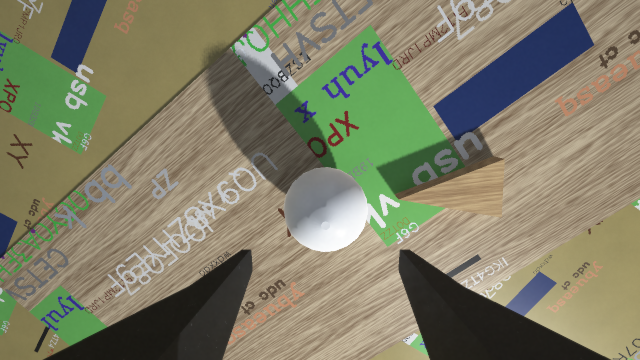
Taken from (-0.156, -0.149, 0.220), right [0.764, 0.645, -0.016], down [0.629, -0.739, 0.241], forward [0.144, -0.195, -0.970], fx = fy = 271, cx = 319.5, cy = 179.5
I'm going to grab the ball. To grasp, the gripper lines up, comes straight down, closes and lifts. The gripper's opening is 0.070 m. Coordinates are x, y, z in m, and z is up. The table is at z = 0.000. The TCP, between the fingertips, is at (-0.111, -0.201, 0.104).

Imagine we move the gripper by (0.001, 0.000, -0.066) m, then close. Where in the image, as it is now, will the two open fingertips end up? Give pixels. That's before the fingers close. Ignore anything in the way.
(277, 212) and (375, 212)

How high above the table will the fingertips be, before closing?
0.037 m

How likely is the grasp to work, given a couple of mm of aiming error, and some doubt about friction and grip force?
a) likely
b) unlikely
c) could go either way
a

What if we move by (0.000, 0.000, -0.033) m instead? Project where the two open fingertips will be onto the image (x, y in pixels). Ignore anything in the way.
(266, 230) and (383, 230)

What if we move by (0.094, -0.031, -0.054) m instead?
(347, 323) and (442, 323)

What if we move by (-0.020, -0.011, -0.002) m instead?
(205, 248) and (350, 248)

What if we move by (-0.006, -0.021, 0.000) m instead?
(216, 282) and (359, 282)
